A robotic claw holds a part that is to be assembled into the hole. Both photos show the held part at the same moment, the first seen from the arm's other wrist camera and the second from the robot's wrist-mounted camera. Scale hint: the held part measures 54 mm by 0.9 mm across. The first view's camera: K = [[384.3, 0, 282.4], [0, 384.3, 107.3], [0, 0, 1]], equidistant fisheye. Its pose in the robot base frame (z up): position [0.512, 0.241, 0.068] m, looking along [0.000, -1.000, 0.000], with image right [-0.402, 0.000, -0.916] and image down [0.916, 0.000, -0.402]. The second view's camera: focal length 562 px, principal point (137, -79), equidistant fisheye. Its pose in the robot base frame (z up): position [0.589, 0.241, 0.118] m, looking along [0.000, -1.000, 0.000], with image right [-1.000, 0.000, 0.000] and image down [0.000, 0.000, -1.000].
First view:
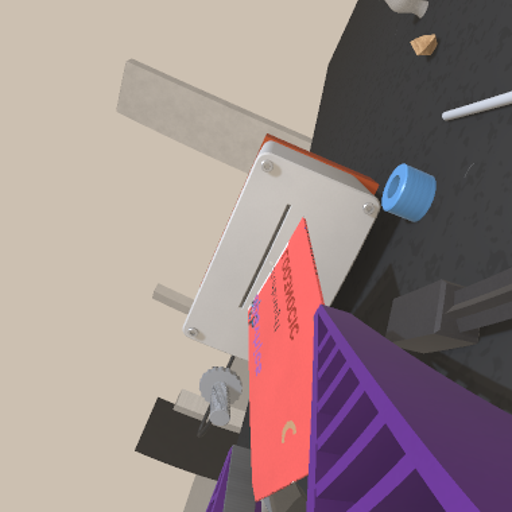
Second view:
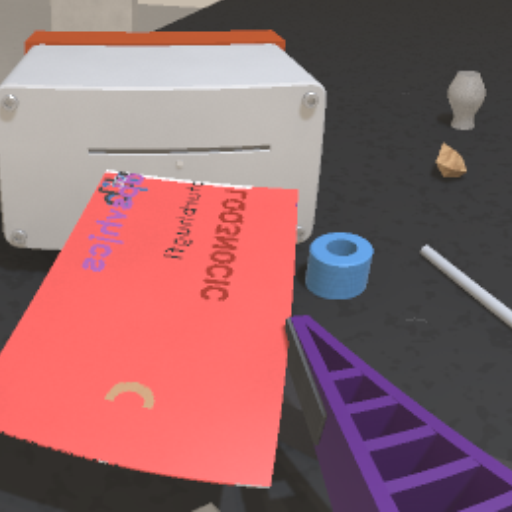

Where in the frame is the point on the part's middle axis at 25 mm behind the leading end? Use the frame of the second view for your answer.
(182, 242)
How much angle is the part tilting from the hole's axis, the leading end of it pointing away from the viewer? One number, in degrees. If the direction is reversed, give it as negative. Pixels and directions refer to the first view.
-18
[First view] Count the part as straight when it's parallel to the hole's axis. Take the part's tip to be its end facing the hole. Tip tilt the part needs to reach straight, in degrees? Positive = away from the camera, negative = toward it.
+18°
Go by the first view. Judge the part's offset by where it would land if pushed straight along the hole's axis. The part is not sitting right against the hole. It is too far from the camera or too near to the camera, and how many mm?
Too near to the camera, by 3 mm.
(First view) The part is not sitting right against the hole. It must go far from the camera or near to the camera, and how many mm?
Far from the camera, by 3 mm.
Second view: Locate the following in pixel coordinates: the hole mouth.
(180, 151)
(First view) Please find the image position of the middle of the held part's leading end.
(274, 267)
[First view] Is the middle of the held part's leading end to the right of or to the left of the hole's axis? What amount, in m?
0.005 m right
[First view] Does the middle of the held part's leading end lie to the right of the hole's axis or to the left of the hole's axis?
right
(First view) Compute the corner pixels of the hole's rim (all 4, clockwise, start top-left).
(286, 206), (289, 207), (242, 307), (239, 305)
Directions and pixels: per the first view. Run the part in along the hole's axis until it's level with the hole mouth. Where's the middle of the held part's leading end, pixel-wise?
(274, 253)
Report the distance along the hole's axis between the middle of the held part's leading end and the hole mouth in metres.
0.015 m
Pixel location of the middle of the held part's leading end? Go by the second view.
(200, 182)
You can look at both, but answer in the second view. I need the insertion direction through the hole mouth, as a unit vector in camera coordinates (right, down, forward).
[0.00, 0.00, 1.00]
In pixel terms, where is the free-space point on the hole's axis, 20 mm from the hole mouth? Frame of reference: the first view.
(261, 279)
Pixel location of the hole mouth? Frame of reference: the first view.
(263, 259)
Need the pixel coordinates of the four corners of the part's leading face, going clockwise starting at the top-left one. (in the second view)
(111, 169), (293, 188), (292, 191), (111, 172)
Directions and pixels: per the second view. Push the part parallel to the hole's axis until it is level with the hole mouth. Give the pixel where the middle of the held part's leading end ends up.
(195, 161)
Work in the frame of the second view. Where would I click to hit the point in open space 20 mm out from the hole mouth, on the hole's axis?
(185, 180)
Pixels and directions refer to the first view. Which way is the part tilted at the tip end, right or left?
Left
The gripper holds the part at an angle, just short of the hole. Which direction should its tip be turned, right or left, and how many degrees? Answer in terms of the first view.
Right, 6 degrees
